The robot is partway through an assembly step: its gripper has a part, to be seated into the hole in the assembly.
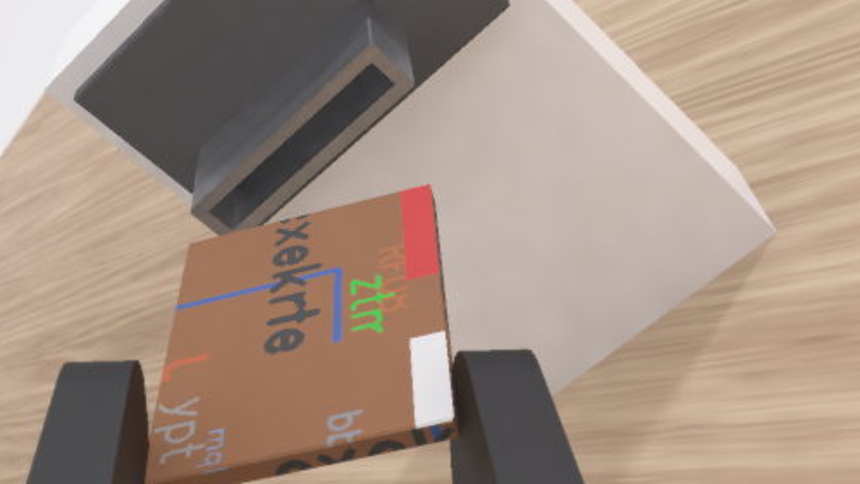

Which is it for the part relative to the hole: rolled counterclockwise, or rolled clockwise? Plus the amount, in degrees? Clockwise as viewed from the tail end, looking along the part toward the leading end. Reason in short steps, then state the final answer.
Across its leading end, its midline runs from (193, 250) to (432, 191)
Matched to the hole, that would run from (226, 293) to (401, 145)
So it's rolled about 28° clockwise
Final answer: clockwise, 28°

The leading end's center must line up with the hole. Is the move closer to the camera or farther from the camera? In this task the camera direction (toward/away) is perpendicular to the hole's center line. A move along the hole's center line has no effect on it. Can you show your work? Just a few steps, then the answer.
Leading end at (310, 221), hole at (299, 149)
Gap along the axis ≈ 17.2 mm
Pushed straight in, it lands at (309, 136)
Its miss has a component of 13.6 px closer to the camera
Scale that way ≈ 8.1 px/mm
Offset = 13.6 / 8.1 = 1.7 mm
Final answer: farther

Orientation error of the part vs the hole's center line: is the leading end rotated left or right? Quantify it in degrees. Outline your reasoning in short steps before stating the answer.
Leading end at (310, 221)
30 mm back along its center line: (298, 443)
If it were straight, that would be at (312, 439)
The difference has a component of 14.3 px left
At about 13.45 px/mm, that's 14.3 / 13.45 = 1.1 mm
Its tail end leans asin(1.1 / 30) = 2° that way, so its leading end points right
Final answer: right, 2°

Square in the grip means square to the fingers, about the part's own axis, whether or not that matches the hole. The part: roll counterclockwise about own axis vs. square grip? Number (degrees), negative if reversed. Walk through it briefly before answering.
Across its leading end, its midline runs from (193, 250) to (432, 191)
Square in the fingers, that would run from (185, 220) to (436, 223)
So it's rolled about 17° counterclockwise
Final answer: 17

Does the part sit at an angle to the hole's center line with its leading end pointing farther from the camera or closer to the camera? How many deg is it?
closer, 1°

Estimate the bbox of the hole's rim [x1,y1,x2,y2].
[208, 62, 395, 230]

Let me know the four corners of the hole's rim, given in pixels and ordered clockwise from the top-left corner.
(208, 211), (371, 62), (395, 84), (232, 230)

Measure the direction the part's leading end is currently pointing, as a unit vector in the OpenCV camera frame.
[0.03, -0.50, 0.86]
